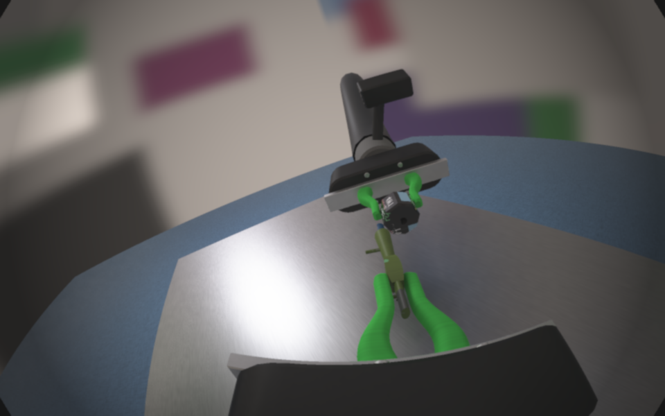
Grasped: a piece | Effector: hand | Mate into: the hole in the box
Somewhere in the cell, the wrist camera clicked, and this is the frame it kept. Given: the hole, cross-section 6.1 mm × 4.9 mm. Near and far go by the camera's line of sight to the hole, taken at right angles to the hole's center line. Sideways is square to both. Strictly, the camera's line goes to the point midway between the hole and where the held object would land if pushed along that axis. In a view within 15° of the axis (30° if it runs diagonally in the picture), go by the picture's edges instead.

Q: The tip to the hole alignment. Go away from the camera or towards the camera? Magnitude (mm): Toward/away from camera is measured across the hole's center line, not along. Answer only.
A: away, 14.3 mm

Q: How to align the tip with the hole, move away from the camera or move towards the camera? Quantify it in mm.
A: away, 14.3 mm

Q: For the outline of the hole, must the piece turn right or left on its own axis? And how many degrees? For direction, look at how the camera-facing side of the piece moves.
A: Hard to tell from this view: probably between 41° left and 3° left. A closer look or another angle would help.

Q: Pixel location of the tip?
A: (379, 226)

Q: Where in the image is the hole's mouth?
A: (403, 221)

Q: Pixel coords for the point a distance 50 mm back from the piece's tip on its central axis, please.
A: (396, 279)

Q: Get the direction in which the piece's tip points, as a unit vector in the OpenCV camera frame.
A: [0.00, -0.45, 0.89]

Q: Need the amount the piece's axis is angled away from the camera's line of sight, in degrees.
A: 33°

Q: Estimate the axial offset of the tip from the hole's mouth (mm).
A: 18.4 mm

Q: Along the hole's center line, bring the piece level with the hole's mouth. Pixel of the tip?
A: (376, 212)

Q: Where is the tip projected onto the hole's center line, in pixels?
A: (408, 235)
